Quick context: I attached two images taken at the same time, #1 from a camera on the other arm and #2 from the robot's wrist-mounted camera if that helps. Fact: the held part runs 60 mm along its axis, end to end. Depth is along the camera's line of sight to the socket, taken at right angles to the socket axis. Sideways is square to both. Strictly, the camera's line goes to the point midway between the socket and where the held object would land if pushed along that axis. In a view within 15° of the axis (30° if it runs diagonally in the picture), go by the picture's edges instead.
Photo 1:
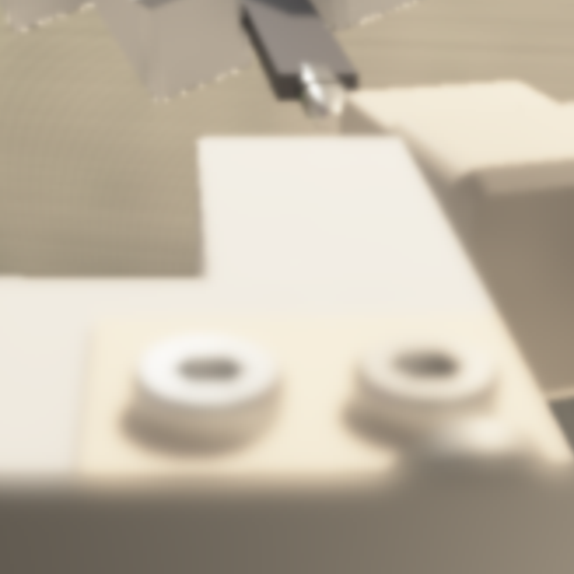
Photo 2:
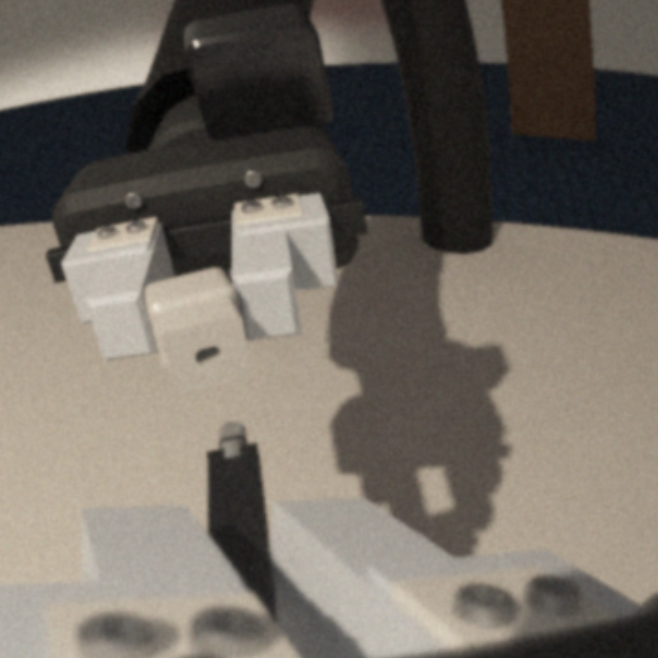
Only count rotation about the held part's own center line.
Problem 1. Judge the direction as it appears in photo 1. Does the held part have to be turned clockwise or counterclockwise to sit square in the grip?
Counterclockwise
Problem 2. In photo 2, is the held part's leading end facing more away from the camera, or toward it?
Away
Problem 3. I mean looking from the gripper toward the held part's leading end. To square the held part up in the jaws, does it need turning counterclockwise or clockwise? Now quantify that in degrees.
Clockwise, 18°
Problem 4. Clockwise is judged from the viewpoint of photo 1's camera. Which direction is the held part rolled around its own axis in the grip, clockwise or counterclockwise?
Clockwise
